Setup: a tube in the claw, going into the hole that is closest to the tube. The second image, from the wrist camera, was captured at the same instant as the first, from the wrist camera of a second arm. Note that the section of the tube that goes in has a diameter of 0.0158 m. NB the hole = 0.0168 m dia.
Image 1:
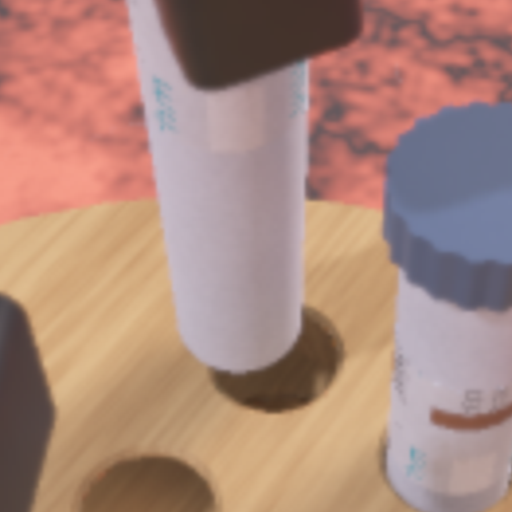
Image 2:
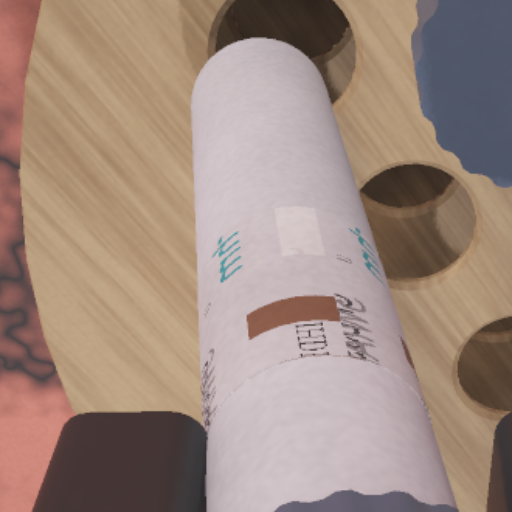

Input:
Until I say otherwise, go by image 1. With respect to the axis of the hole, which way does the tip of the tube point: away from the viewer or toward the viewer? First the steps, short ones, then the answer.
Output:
If it were straight, the tube would be seen about 36° from end-on
It's seen about 30° from end-on
Its tail end leans 36 - 30 = 6° toward the viewer, so its tip points away from the viewer
So: Away
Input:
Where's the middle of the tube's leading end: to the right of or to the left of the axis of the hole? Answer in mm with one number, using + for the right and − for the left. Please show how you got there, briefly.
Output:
Tip at (240, 320), hole at (275, 355)
Gap along the axis ≈ 6.0 mm
Pushed straight in, it lands at (243, 346)
Its miss has a component of 31.4 px to the left
Scale that way ≈ 7.57 px/mm
Offset = 31.4 / 7.57 = 4.1 mm
So: -4.1
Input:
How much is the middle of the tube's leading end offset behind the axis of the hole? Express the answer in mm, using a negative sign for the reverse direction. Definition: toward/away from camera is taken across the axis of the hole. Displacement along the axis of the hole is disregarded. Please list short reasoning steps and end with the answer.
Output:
Image 1: tip at (240, 320), hole at (275, 355)
Image 2: tip at (259, 105), hole at (285, 57)
Let g be the gap along the axis, d the offset away from image 1's camera, and s the offset to the right in image 1
s ≈ -4.1 mm
In image 1 it looks 4.9 mm out along the axis: 0.56 g + 0.83 d + 0.02 s = 4.9
In image 2 it looks -2.3 mm across the axis (right is positive): -1.0 d + 0.09 s = -2.3
Solving: g = 6.0 mm, d = 1.9 mm
So: 1.9
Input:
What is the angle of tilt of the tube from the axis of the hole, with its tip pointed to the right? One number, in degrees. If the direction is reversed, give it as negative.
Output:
-2
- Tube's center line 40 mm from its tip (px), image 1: (227, 120)
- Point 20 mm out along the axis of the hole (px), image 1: (267, 260)
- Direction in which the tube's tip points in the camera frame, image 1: [-0.08, 0.47, 0.88]
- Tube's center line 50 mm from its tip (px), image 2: (297, 322)
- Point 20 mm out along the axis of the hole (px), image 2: (278, 119)
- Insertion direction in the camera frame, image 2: [-0.01, -0.62, 0.79]
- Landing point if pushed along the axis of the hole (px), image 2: (262, 87)
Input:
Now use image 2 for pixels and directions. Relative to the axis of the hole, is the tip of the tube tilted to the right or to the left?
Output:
Left
